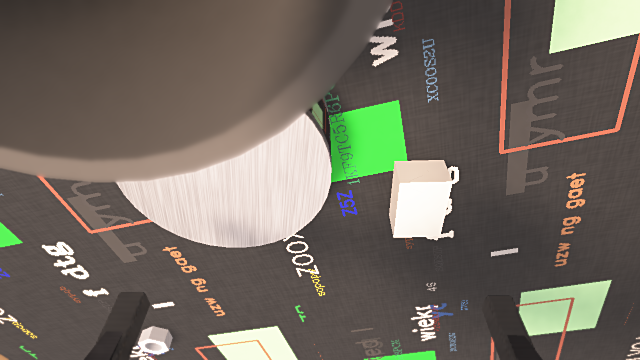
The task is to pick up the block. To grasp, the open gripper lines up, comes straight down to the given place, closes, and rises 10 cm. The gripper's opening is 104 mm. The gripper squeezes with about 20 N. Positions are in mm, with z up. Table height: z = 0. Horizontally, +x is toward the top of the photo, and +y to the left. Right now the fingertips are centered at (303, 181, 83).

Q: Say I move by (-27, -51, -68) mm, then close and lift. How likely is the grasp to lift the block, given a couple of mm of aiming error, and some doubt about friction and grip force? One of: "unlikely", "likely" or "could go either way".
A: could go either way
